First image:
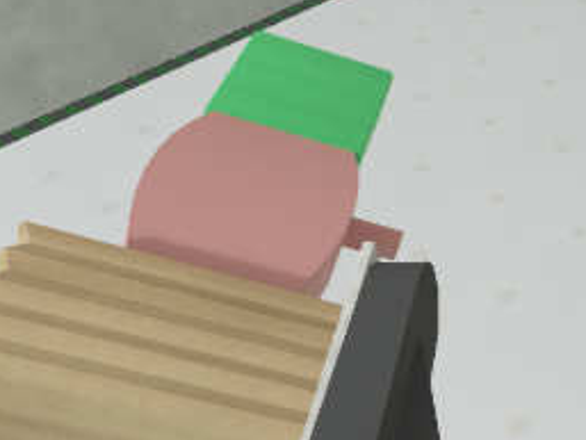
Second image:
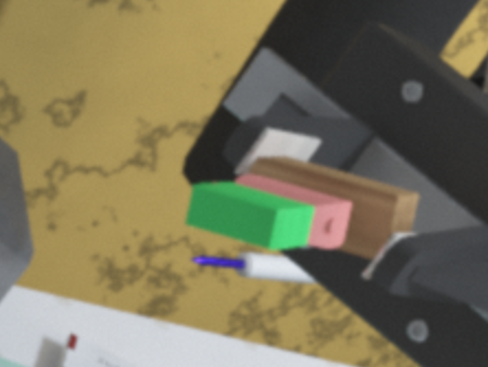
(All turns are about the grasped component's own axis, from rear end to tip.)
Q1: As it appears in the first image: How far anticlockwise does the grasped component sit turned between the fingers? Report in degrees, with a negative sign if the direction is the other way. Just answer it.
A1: -23
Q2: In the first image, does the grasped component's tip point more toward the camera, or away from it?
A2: Away
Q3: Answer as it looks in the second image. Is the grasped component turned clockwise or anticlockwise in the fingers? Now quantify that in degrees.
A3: 23 degrees anticlockwise
